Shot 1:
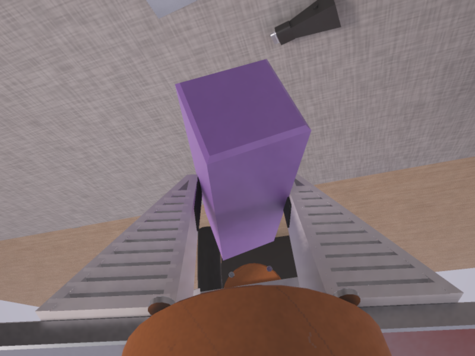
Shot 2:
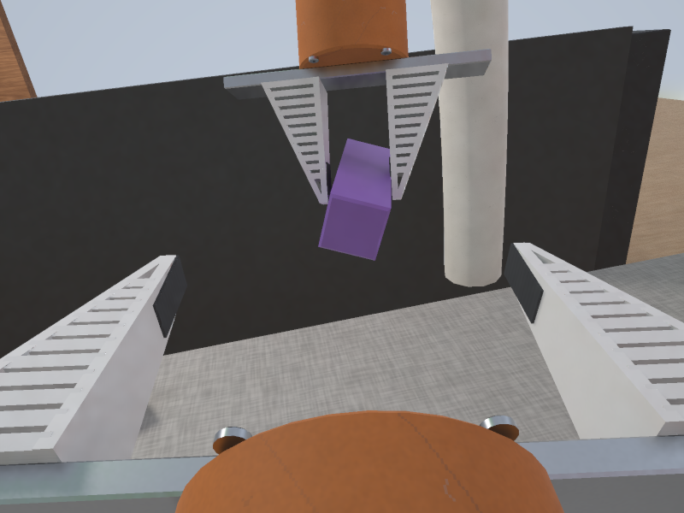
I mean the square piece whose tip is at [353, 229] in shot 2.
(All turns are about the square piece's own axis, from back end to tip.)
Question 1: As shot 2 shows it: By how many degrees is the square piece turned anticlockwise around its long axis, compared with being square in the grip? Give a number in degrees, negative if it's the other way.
-19
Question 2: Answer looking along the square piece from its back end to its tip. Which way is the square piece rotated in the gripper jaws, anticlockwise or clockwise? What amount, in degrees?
anticlockwise, 19°
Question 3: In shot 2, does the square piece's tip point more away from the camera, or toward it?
toward
